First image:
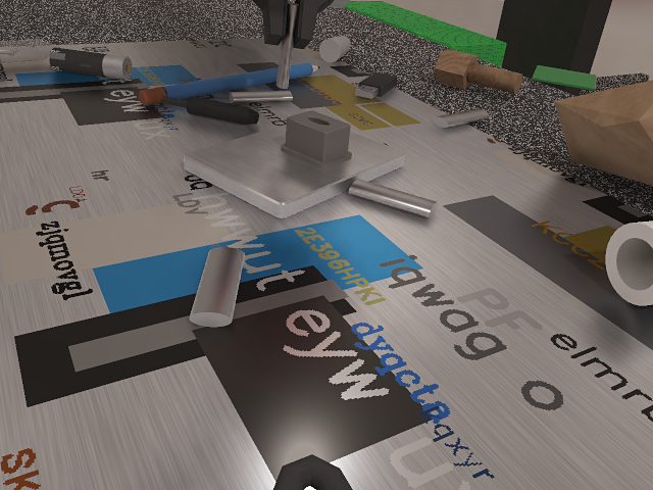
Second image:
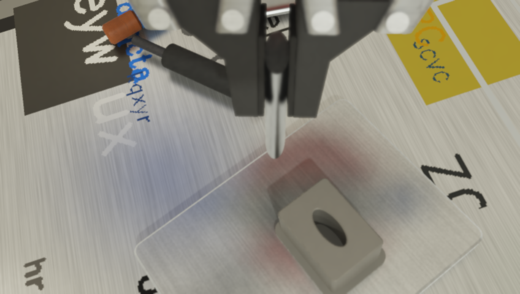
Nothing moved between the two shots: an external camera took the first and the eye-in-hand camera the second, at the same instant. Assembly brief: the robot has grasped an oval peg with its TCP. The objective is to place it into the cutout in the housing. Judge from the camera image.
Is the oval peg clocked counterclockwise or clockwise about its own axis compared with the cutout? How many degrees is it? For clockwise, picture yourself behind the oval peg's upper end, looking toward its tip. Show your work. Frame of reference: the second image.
Across its tip, its midline runs from [265, 139] to [284, 139]
Matched to the cutout, that would run from [267, 144] to [282, 134]
So it's rolled about 38° clockwise
Answer: clockwise, 38°
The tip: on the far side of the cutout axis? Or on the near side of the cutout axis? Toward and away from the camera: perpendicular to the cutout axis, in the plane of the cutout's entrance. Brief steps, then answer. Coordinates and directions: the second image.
The second image: tip at [275, 139], cutout at [329, 227]
The first image: tip at [281, 85], cutout at [318, 120]
Let g be the gap along the axis, d the offset away from the second image's camera, and s the offset to the right in the second image
s ≈ -12.6 mm
In the second image it looks 24.3 mm out along the axis: 0.31 g + 0.94 d + 0.13 s = 24.3
In the first image it looks 15.1 mm out along the axis: 0.94 g + 0.31 d + 0.09 s = 15.1
Solving: g = 9.2 mm, d = 24.6 mm
Answer: far side
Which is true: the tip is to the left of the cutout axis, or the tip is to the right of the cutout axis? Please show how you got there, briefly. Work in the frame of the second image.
Tip at [275, 139], cutout at [329, 227]
Gap along the axis ≈ 9.1 mm
Pushed straight in, it lands at [277, 153]
Its miss has a component of 43.4 px left
Scale that way ≈ 3.45 px/mm
Offset = 43.4 / 3.45 = 12.6 mm
Answer: left
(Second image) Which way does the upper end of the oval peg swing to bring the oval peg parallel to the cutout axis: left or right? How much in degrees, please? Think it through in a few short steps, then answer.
Tip at [275, 139]
30 mm back along its center line: [276, 73]
If it were straight, that would be at [263, 80]
The difference has a component of 13.1 px right
At about 4.23 px/mm, that's 13.1 / 4.23 = 3.1 mm
Its upper end leans asin(3.1 / 30) = 6° that way, so its tip points left
Answer: left, 6°
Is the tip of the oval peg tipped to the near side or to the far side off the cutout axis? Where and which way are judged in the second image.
near side
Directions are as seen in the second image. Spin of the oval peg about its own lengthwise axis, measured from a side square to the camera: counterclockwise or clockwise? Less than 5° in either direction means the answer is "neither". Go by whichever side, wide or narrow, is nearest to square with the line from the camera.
neither
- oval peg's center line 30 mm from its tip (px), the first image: [290, 21]
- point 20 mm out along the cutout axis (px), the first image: [321, 77]
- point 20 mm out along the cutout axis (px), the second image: [329, 201]
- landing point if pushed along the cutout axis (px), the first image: [281, 104]
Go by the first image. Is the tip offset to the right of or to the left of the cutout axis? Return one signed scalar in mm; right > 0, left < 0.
-18.4
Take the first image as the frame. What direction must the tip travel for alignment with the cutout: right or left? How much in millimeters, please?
right, 18.4 mm
